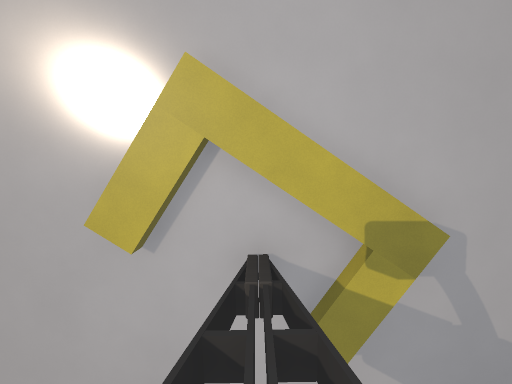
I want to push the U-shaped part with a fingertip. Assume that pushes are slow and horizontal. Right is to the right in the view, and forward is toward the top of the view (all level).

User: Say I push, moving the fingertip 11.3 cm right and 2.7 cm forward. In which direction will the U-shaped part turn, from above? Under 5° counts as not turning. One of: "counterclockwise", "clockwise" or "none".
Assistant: counterclockwise
